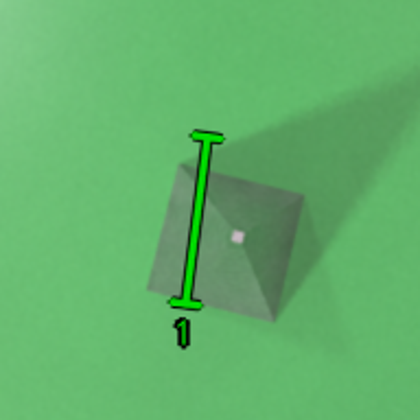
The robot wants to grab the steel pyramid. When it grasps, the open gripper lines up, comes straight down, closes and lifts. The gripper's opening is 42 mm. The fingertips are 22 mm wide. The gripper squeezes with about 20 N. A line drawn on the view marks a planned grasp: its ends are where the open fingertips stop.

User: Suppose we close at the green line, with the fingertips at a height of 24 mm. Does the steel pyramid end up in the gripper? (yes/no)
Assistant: yes
